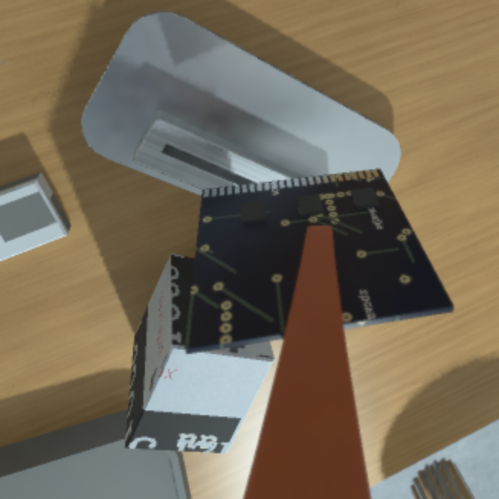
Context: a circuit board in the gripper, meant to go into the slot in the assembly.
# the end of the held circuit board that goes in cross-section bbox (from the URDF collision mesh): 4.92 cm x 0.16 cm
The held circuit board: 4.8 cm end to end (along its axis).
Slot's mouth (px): x=243, y=182
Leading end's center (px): x=293, y=180
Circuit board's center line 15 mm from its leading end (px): x=300, y=214
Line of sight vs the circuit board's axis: 34.1°
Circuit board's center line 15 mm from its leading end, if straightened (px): x=308, y=208
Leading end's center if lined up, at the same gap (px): x=250, y=202
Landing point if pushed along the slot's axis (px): x=283, y=162

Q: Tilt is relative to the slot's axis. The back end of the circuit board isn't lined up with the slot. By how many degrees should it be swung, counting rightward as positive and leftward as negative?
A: +9.3°

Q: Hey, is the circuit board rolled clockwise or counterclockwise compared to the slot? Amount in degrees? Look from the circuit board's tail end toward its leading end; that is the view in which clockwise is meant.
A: 36.0° counterclockwise

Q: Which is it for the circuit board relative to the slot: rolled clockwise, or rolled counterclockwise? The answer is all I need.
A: Counterclockwise

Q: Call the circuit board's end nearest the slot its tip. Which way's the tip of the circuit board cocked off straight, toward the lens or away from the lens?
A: Toward

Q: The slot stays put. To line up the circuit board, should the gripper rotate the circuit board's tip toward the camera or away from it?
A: Rotate the tip 2.7° away from the camera.
